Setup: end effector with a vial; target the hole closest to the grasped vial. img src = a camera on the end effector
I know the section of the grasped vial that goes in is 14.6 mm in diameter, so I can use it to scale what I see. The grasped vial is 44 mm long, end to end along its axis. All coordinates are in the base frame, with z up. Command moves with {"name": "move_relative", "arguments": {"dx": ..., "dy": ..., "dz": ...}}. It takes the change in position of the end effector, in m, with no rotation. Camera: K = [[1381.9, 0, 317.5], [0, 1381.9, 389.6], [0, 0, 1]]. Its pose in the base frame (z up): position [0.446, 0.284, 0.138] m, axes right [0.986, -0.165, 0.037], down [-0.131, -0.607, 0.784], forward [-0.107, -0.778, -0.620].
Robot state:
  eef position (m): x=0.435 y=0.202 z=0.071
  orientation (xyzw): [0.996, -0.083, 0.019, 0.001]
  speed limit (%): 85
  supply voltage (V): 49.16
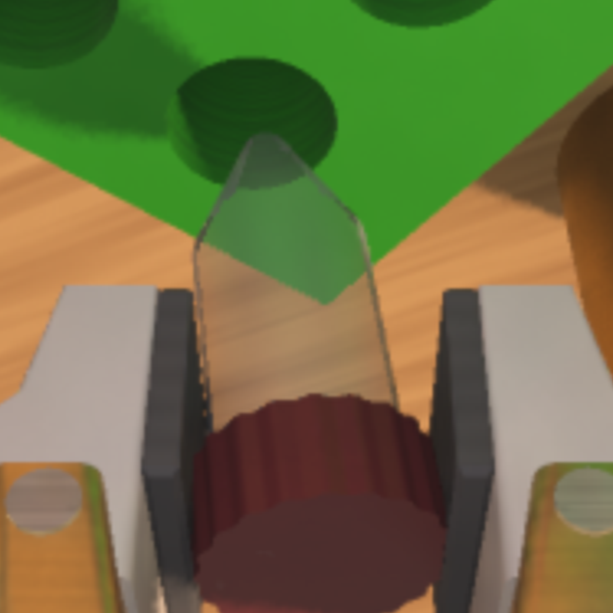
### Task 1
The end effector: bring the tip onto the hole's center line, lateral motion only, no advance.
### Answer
{"name": "move_relative", "arguments": {"dx": -0.001, "dy": 0.002, "dz": 0.000}}
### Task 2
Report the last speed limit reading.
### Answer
85%
